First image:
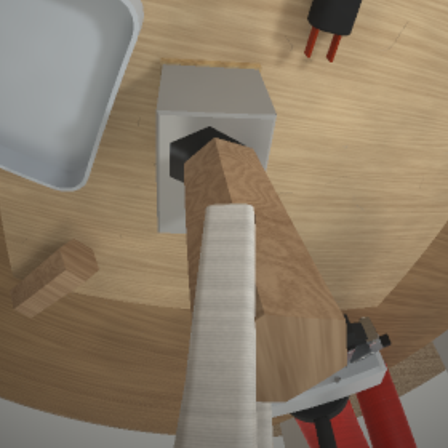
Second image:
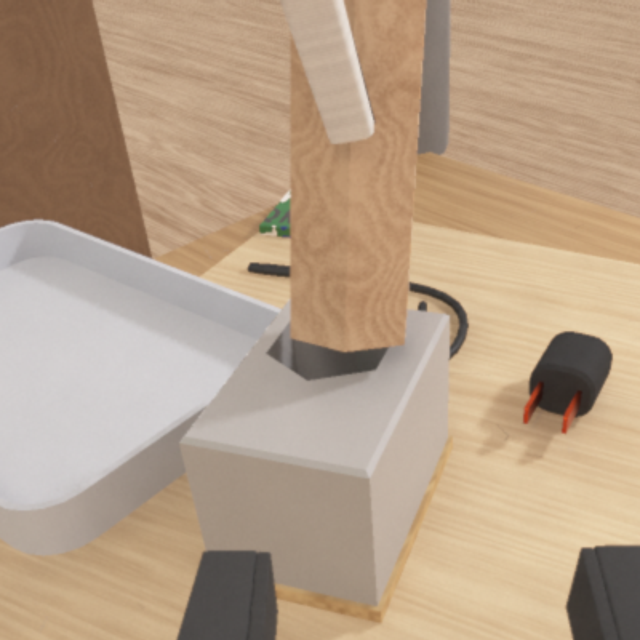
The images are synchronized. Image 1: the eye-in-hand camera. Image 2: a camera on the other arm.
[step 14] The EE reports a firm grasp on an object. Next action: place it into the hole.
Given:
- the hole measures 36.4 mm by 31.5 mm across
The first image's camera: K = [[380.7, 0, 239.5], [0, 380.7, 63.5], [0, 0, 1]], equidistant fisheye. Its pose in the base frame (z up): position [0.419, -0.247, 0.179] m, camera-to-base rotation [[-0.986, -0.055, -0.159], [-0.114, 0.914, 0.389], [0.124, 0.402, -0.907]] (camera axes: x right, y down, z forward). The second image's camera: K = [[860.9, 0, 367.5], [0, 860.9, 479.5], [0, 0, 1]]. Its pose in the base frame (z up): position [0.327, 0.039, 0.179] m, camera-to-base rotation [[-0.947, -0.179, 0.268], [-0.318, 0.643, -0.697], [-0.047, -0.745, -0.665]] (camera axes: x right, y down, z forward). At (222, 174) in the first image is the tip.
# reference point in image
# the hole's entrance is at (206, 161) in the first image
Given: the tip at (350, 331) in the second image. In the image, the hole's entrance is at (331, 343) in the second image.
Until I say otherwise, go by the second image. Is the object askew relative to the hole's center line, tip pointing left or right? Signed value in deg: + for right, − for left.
-6
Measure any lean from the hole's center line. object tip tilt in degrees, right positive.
-6
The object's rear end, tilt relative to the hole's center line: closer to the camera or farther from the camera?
farther
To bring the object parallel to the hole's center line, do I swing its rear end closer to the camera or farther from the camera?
closer
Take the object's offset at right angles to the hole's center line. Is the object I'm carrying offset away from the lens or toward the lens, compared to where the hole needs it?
It's offset toward the lens.
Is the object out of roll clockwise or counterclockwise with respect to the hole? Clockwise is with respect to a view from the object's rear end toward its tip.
counterclockwise
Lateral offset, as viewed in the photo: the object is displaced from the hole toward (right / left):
Right
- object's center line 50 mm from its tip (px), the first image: (240, 241)
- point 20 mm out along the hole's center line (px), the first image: (209, 193)
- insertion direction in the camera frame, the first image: [-0.12, -0.40, 0.91]
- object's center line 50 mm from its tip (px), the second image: (356, 129)
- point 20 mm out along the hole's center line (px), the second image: (325, 277)
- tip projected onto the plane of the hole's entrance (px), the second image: (351, 350)
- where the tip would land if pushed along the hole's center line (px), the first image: (221, 165)
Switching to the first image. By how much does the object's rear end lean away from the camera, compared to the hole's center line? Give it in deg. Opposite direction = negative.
-16
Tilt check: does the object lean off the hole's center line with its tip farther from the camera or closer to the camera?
farther
